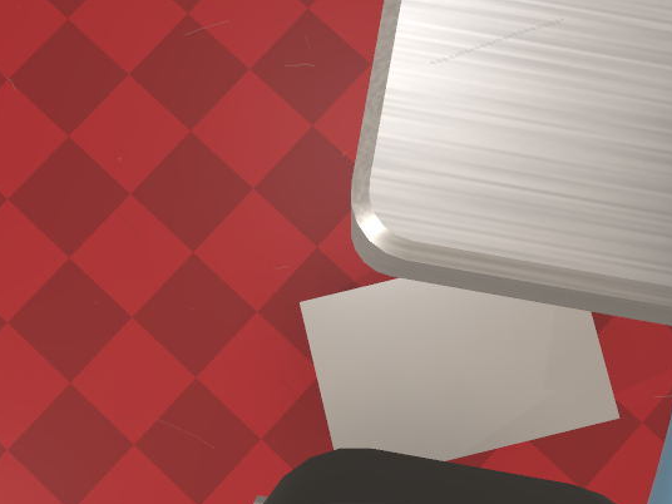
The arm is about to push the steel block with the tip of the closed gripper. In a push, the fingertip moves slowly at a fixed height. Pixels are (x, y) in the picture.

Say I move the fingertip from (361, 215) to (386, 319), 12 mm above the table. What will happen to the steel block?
It slides, and turns counterclockwise by about 10° (seen from above).
